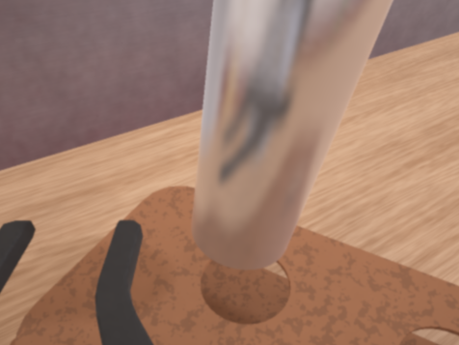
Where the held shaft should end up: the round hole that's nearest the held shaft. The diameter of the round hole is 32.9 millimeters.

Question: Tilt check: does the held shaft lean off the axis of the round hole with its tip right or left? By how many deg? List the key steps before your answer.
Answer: Tip at [240, 229]
50 mm back along its center line: [282, 65]
If it were straight, that would be at [250, 65]
The difference has a component of 31.3 px right
At about 4.92 px/mm, that's 31.3 / 4.92 = 6.4 mm
Its top leans asin(6.4 / 50) = 7° that way, so its tip points left
=> left, 7 degrees

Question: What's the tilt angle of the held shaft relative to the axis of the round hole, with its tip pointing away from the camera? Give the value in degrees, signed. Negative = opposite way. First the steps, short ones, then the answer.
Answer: If it were straight, the held shaft would be seen about 42° from end-on
It's seen about 44° from end-on
Its top leans 44 - 42 = 2° farther from the camera, so its tip points closer to the camera
=> -2

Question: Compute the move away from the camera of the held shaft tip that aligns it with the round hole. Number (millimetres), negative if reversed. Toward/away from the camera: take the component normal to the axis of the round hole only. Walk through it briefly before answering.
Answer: Tip at [240, 229], round hole at [245, 281]
Gap along the axis ≈ 25.7 mm
Pushed straight in, it lands at [236, 276]
Its miss has a component of 5.0 px farther from the camera
Scale that way ≈ 2.29 px/mm
Offset = 5.0 / 2.29 = 2.2 mm
=> -2.2

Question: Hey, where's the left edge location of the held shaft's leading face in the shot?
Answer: [192, 221]

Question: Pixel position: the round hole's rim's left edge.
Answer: [200, 277]

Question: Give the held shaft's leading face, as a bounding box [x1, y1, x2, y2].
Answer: [191, 197, 287, 269]

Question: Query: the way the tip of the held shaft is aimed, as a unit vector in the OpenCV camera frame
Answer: [-0.12, 0.70, 0.71]
